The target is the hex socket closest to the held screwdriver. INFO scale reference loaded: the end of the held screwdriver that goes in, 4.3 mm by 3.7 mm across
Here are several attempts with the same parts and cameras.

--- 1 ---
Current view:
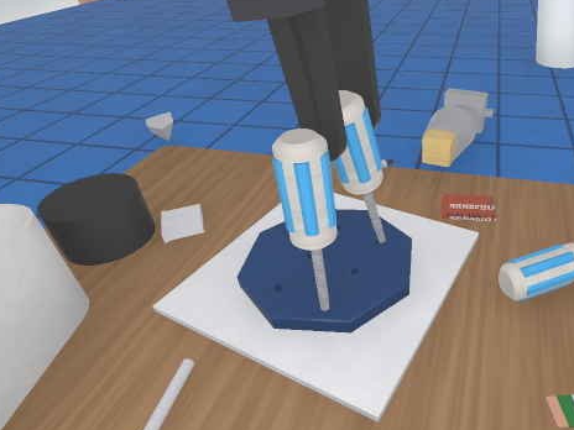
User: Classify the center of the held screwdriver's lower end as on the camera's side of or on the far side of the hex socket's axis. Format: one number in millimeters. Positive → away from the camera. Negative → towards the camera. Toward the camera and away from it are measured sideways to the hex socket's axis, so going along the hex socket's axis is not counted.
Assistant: -2.7

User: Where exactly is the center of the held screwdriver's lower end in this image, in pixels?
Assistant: [382, 240]

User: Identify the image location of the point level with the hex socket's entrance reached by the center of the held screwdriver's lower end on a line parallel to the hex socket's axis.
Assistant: [382, 244]

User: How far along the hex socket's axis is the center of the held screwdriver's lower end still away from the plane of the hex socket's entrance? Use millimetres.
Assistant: 2.6 mm

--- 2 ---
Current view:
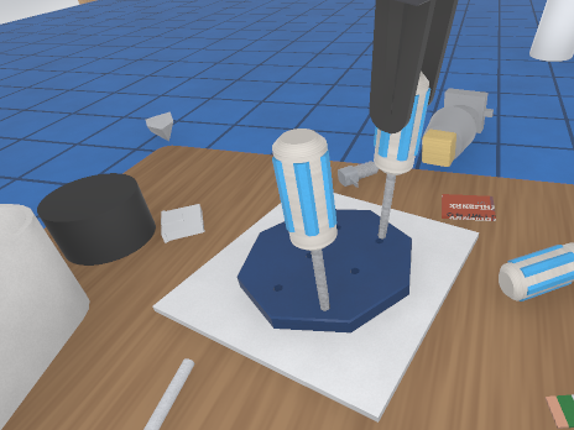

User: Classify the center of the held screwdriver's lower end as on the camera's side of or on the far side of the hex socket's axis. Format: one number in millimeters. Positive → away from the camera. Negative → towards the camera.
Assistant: -0.7

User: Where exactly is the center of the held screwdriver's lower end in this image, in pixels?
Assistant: [381, 236]

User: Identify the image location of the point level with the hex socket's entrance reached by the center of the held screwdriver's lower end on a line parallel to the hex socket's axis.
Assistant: [381, 241]

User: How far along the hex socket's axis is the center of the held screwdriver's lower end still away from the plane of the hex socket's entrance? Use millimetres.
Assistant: 3.4 mm

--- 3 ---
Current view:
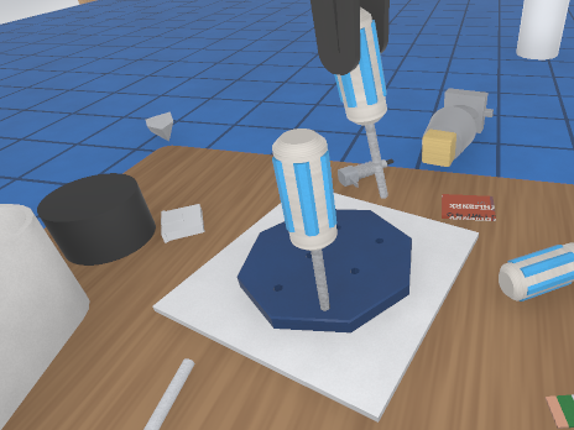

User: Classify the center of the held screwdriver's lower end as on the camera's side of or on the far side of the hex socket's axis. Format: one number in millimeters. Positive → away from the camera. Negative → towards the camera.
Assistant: 6.5

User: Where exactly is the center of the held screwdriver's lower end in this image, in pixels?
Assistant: [384, 196]

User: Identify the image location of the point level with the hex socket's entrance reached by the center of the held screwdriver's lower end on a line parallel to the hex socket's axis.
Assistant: [385, 233]

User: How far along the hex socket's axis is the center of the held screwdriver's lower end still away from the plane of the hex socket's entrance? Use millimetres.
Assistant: 23.4 mm
